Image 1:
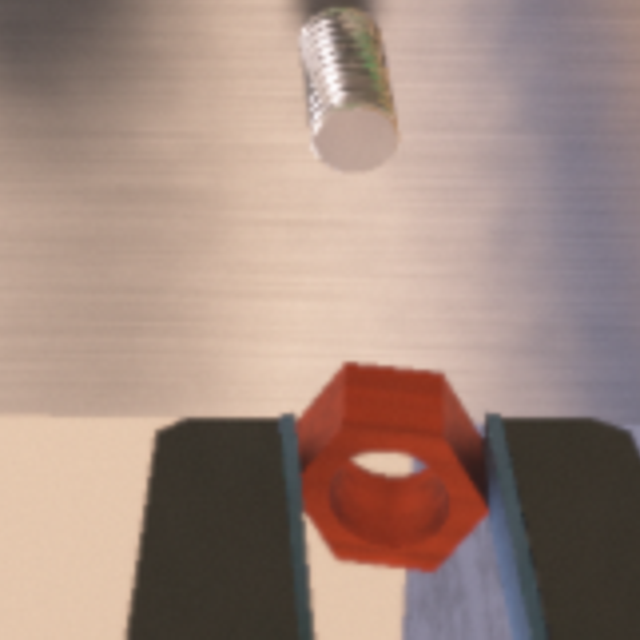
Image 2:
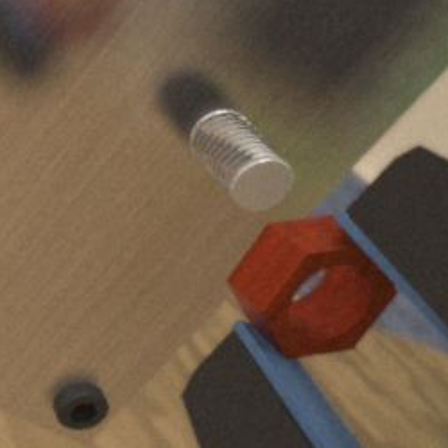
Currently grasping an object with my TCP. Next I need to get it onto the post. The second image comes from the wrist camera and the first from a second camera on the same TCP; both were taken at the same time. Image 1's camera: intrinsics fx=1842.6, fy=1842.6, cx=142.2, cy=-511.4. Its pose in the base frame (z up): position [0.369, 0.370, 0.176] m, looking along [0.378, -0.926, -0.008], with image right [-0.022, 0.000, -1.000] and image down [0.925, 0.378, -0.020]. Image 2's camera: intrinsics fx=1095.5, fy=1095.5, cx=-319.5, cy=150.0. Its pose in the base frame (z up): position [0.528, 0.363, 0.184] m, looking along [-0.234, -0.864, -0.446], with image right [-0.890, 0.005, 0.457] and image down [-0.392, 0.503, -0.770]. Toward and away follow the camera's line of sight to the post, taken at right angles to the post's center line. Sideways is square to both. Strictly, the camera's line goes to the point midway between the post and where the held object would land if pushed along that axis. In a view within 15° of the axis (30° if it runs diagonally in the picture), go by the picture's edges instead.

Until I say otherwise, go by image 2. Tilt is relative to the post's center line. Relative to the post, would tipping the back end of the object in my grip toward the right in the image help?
No

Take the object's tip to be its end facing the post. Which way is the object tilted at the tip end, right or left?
Left

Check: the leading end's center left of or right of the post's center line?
Left

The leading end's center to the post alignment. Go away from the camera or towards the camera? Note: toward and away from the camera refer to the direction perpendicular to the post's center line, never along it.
Away
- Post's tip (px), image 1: (355, 141)
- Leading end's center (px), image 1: (390, 428)
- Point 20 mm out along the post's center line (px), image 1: (394, 397)
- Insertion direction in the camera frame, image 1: [0.00, -0.38, 0.92]
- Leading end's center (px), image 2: (288, 268)
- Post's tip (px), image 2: (262, 185)
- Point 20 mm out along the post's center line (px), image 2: (379, 319)
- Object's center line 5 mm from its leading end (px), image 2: (330, 302)
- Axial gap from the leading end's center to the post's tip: 16.5 mm
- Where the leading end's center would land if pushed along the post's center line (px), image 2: (204, 164)
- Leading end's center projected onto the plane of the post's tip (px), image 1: (359, 218)
